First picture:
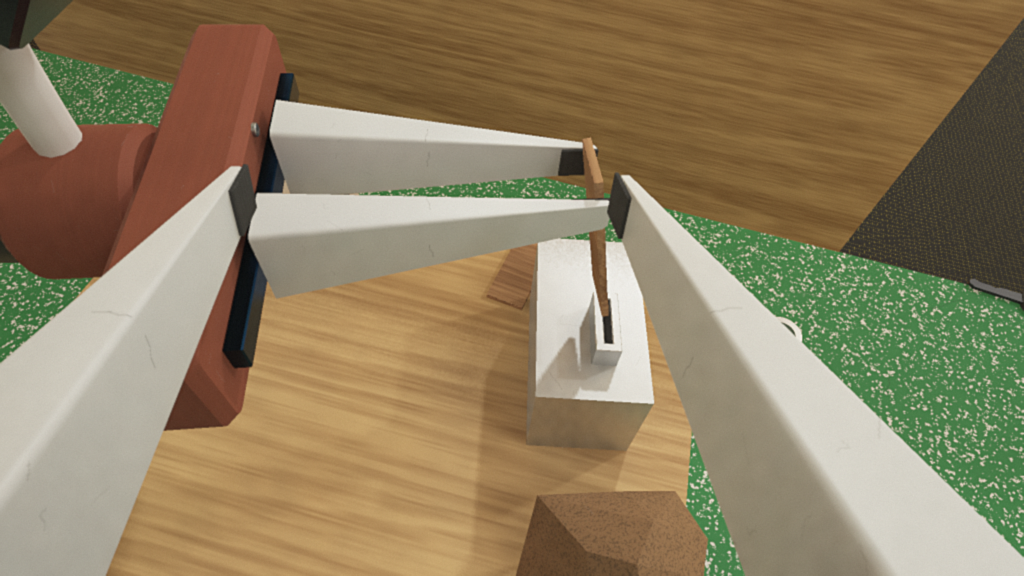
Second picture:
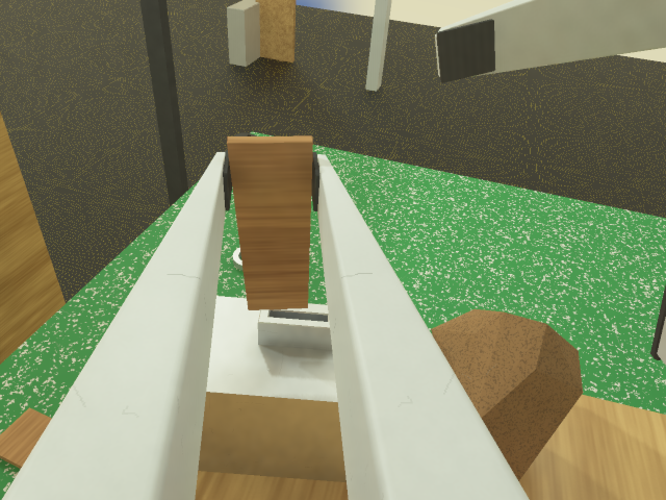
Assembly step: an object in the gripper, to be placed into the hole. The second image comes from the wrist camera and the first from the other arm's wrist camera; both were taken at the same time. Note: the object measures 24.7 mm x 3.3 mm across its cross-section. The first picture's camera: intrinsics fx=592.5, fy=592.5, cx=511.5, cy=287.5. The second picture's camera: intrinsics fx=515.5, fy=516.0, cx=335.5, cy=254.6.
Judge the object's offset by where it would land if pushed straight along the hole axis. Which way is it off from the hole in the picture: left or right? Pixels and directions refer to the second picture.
Left
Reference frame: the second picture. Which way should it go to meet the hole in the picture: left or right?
Right
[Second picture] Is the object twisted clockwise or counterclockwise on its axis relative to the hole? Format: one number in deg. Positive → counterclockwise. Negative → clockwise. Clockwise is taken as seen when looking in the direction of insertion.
8
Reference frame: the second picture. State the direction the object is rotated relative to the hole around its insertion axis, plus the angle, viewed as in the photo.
counterclockwise, 8°
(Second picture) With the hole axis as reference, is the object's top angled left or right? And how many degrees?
1° left
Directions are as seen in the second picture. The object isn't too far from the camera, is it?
No, it isn't.
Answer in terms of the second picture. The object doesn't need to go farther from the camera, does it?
Yes, it does.
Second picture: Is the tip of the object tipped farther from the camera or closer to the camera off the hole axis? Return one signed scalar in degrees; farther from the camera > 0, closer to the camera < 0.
12
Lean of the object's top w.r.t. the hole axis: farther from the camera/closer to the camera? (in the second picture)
Closer
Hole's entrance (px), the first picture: [607, 320]
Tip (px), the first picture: [600, 295]
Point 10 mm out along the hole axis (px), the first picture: [611, 309]
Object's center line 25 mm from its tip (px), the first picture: [598, 262]
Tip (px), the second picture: [278, 306]
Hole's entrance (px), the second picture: [298, 315]
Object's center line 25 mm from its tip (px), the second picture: [276, 269]
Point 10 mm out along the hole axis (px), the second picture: [299, 298]
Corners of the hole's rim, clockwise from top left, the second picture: [270, 309], [328, 314], [327, 321], [268, 316]
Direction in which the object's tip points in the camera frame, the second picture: [-0.06, 0.64, 0.76]
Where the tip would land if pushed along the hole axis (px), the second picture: [278, 321]
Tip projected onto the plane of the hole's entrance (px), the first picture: [597, 305]
